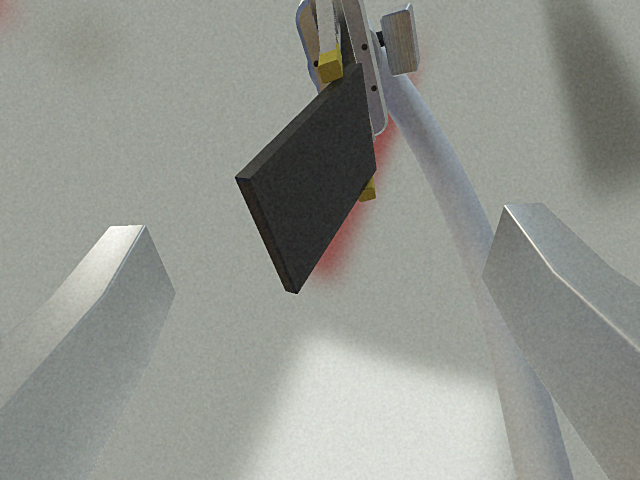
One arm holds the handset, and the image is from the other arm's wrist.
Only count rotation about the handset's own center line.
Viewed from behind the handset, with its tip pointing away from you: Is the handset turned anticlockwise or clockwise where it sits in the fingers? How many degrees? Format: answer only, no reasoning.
6 degrees anticlockwise
